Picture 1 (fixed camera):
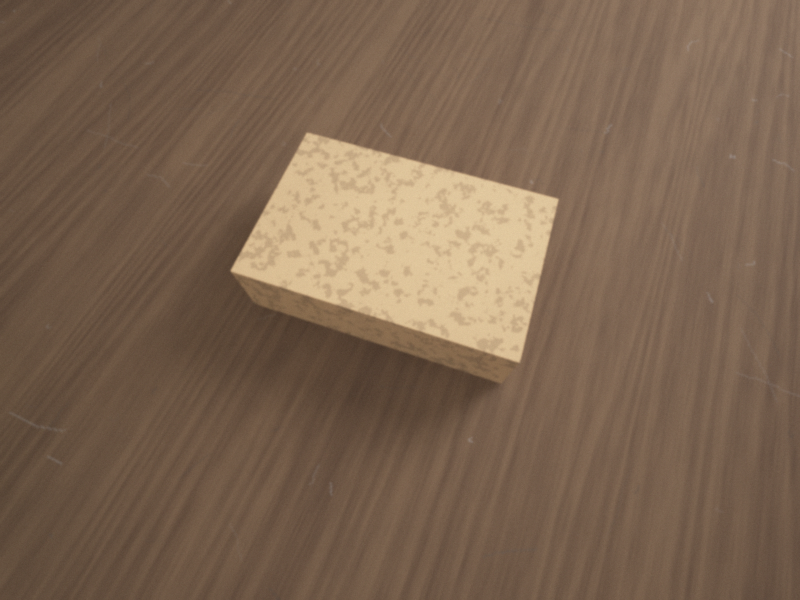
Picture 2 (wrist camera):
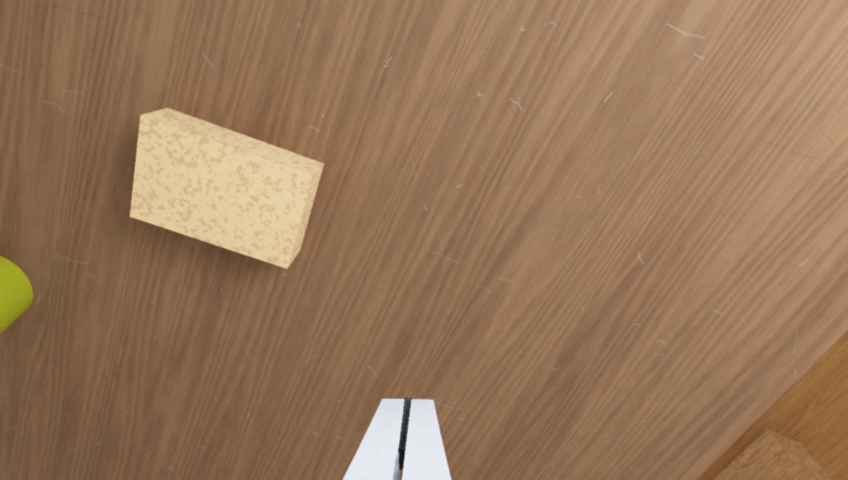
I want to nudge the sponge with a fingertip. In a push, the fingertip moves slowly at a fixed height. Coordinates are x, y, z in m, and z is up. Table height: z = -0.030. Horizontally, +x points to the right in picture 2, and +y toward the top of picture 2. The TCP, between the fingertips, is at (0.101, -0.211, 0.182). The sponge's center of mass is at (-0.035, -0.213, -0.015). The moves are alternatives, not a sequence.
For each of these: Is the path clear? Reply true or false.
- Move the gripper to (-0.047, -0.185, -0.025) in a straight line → false
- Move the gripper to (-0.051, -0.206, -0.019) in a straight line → false
